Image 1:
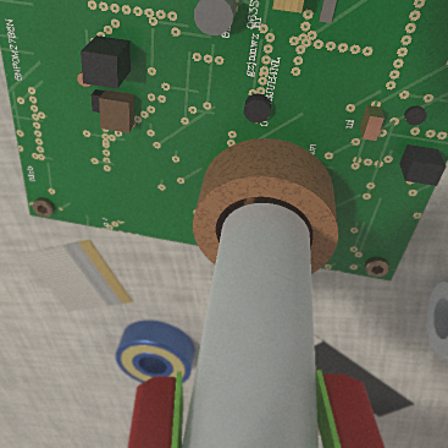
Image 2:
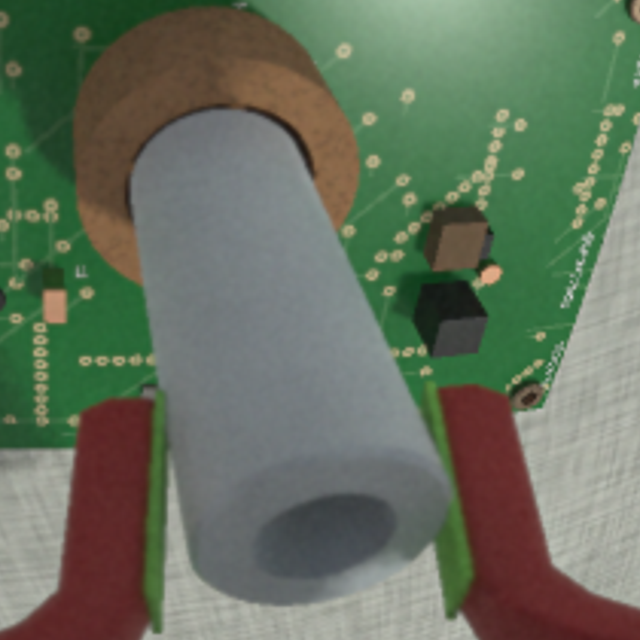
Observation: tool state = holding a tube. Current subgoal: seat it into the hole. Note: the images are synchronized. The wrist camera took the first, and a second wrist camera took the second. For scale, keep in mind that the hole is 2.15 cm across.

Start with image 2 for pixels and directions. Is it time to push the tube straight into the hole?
Yes. It's lined up and straight, so guide it straight in.
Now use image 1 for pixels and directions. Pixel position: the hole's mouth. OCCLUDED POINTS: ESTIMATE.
(263,234)
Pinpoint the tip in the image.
(265,236)
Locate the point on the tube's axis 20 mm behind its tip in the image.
(259,313)
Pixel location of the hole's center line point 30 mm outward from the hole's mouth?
(253,362)
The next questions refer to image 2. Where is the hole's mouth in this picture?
(220,188)
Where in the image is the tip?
(217,185)
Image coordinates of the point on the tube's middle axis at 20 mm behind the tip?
(251,299)
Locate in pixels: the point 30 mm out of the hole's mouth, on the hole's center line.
(277,373)
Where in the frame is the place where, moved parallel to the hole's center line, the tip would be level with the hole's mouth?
(217,185)
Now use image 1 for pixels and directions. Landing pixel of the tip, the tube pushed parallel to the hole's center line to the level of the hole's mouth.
(265,236)
